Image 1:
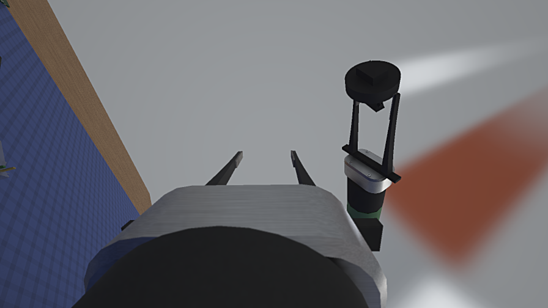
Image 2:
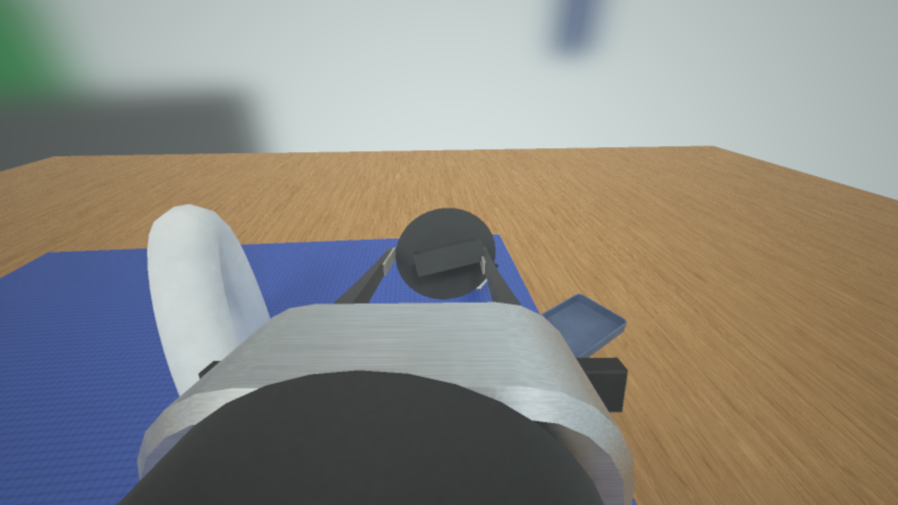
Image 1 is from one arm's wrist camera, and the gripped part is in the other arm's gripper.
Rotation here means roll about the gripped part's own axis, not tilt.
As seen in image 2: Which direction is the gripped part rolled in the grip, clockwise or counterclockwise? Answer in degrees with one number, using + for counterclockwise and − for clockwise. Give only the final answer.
12
